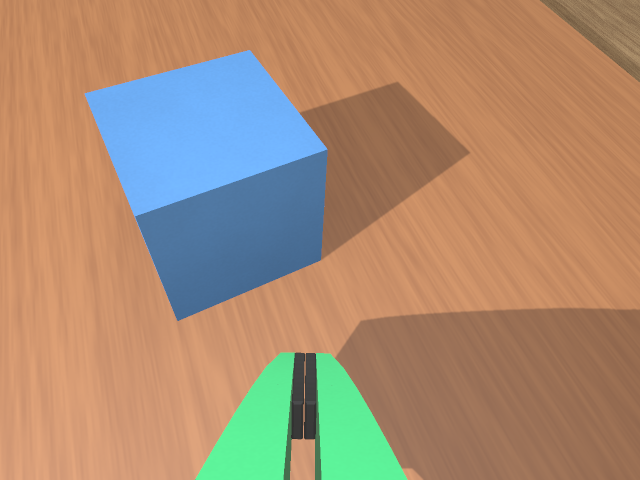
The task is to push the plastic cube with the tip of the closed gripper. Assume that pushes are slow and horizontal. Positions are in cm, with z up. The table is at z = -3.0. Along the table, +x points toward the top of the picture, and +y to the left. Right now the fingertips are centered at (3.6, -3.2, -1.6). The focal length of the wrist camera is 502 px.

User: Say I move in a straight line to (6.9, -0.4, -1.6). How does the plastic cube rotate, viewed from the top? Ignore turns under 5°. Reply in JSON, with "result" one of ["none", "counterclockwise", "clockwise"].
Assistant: {"result": "clockwise"}

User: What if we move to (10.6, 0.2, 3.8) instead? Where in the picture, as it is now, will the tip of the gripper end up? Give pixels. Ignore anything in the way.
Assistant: (171, 0)
